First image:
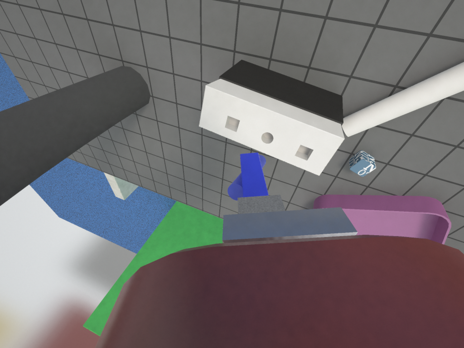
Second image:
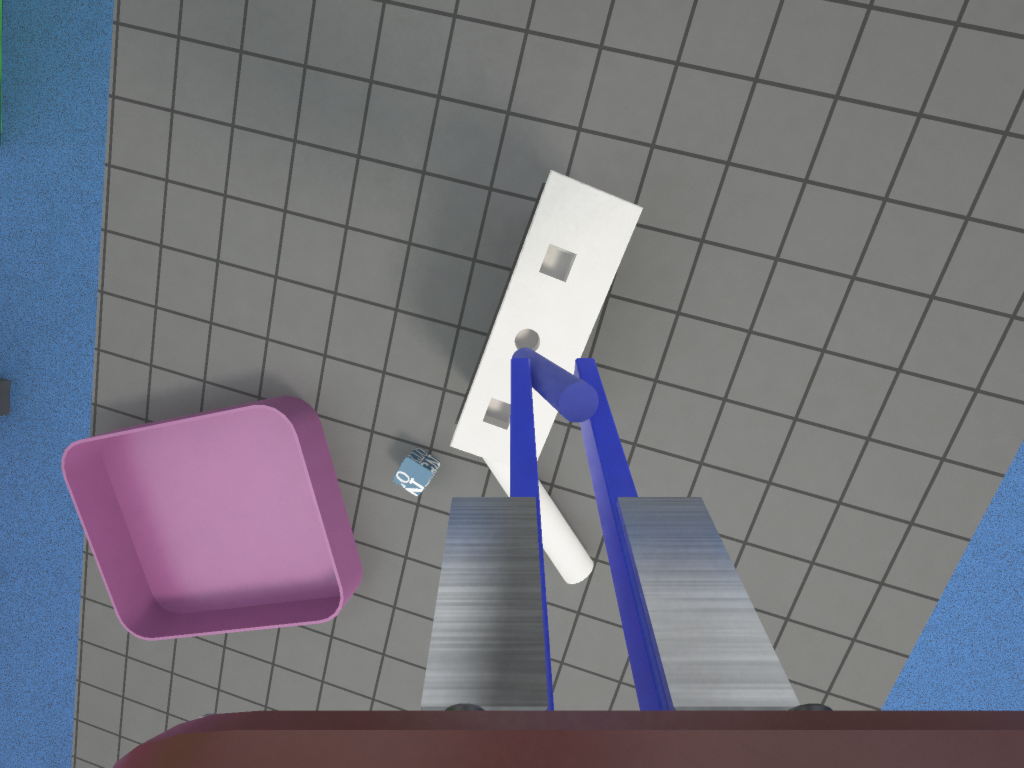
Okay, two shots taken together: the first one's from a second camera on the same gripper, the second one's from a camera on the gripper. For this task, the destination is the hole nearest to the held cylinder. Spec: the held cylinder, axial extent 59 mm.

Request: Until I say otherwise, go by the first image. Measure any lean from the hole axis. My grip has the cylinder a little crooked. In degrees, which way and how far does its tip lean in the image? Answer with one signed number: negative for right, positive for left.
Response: -5°
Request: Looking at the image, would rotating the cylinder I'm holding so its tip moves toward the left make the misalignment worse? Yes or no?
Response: No
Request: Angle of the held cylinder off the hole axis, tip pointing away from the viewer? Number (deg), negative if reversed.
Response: 10
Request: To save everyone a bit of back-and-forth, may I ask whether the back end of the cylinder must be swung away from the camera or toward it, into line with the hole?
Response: Away
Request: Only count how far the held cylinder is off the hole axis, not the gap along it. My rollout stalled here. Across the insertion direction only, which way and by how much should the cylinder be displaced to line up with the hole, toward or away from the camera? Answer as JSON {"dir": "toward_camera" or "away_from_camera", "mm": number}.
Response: {"dir": "toward_camera", "mm": 1.6}
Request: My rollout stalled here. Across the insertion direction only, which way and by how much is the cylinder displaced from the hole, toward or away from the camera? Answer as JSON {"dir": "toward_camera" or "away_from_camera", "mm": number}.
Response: {"dir": "away_from_camera", "mm": 1.6}
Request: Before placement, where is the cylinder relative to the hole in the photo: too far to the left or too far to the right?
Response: It's too far to the right.
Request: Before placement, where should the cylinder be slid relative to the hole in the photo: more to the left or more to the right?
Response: It should be slid more to the left.
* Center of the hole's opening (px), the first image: (267, 138)
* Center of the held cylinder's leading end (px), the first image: (259, 160)
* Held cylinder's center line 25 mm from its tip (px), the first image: (251, 171)
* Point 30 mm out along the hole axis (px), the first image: (260, 152)
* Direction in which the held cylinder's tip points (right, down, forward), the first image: [0.34, -0.35, 0.87]
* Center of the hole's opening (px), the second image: (527, 341)
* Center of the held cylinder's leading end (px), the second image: (524, 361)
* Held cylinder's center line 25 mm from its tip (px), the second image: (542, 374)
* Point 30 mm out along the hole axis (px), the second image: (530, 352)
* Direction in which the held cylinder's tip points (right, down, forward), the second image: [-0.20, -0.22, 0.95]
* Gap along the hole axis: 40.8 mm
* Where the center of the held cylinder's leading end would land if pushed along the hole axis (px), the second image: (522, 345)
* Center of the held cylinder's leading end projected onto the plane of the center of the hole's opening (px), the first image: (269, 140)
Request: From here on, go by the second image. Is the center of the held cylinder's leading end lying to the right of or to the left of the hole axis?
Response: Left
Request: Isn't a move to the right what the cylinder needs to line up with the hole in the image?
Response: Yes
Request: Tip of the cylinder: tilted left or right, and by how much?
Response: Left by 11°
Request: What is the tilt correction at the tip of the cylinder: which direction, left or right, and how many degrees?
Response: Right, 11°
